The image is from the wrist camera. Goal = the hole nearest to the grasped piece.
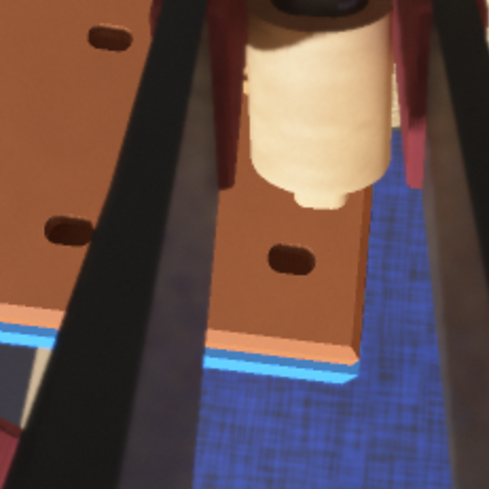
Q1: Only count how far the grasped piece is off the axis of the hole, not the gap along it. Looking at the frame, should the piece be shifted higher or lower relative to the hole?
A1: Lower
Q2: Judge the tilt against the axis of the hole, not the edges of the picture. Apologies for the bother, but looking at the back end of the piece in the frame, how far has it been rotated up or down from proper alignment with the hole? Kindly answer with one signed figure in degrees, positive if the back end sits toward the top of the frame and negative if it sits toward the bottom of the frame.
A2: +33°
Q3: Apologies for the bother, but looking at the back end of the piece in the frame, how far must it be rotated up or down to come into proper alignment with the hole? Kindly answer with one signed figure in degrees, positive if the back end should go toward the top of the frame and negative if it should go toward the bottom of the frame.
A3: -33°
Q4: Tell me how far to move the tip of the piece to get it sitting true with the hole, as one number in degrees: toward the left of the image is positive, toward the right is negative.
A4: 6°
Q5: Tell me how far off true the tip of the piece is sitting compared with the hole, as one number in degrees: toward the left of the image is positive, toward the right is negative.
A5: -6°
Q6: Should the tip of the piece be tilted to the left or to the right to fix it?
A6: The tip should be tilted to the left.
